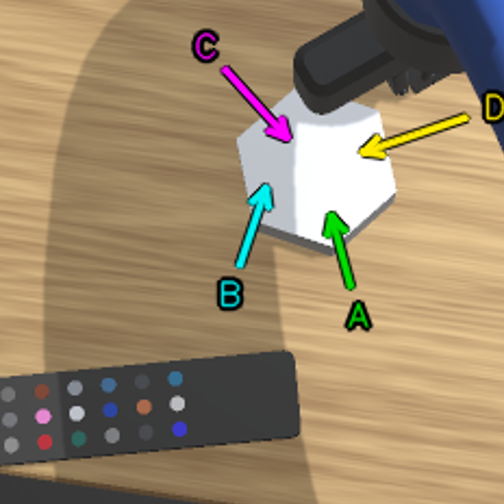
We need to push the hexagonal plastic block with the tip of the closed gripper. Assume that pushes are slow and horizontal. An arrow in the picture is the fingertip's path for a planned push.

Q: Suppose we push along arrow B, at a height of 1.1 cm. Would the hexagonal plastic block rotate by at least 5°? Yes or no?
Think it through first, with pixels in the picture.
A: The push goes from [239, 265] to [266, 188].
In the picture, it goes mostly up.
The center of mass is at [316, 171].
The push's line passes left of the center of mass.
Pushing up, left of the center of mass, turns it clockwise.
Answer: Yes
